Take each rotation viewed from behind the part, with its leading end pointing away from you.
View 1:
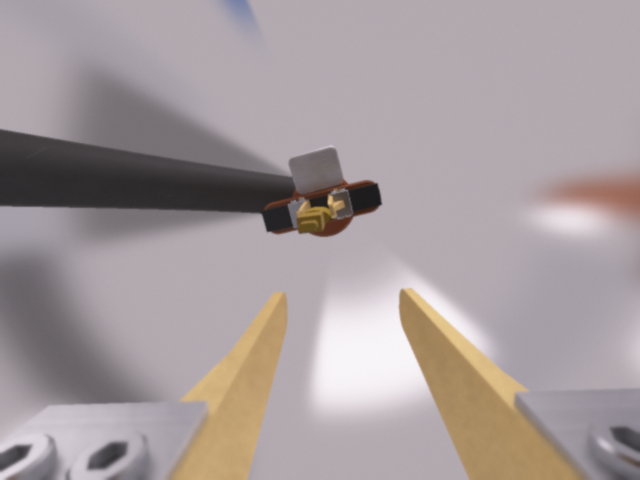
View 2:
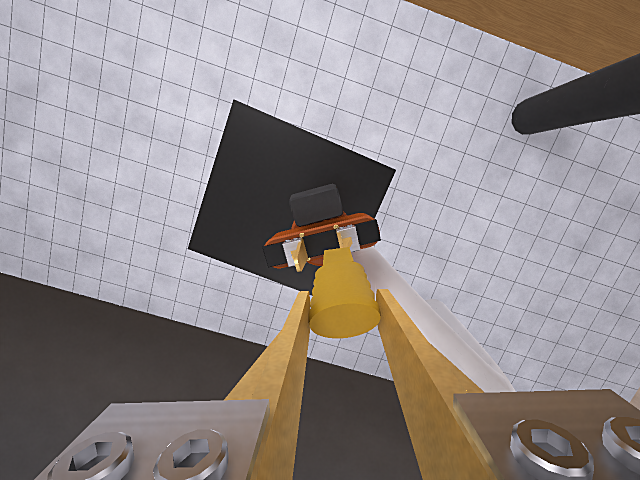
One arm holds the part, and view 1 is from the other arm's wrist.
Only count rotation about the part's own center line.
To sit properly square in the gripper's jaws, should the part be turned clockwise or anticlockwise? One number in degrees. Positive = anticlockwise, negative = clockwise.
-6

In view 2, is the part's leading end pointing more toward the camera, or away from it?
away
